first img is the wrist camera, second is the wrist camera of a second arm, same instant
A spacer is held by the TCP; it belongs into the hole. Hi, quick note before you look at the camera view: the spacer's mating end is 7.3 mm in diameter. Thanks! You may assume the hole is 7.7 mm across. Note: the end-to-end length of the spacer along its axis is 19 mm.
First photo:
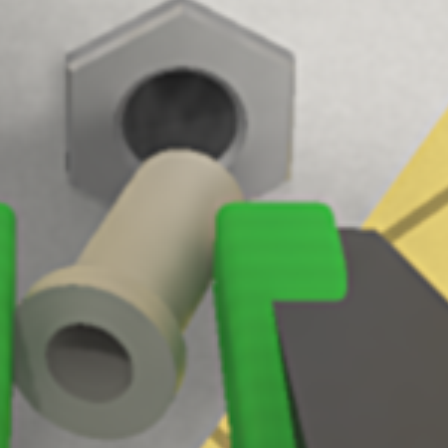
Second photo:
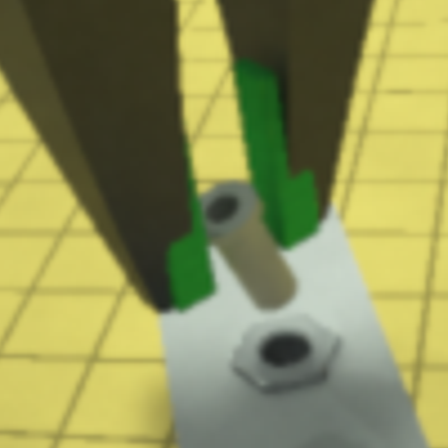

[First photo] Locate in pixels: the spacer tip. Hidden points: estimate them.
[187, 203]

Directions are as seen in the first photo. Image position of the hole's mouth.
[180, 126]

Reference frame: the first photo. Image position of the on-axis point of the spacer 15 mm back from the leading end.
[109, 329]

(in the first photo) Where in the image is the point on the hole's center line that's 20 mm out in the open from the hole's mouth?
[196, 284]

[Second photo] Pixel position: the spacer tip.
[274, 290]

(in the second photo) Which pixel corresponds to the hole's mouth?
[284, 347]

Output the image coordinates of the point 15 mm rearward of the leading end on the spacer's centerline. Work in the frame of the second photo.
[232, 225]

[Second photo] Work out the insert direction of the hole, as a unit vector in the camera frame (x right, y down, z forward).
[0.05, 0.82, 0.57]

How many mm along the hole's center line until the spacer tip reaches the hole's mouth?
10.6 mm

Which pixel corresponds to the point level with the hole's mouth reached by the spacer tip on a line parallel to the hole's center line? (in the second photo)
[284, 346]

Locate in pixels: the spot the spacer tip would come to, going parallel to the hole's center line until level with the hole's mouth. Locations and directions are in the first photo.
[179, 125]

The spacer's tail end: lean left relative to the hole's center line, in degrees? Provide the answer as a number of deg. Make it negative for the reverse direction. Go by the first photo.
+19

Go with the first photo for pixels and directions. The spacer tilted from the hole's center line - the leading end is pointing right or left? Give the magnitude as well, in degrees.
right, 19°

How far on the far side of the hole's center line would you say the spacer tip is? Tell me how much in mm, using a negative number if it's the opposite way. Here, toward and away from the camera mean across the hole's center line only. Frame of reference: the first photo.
-0.1
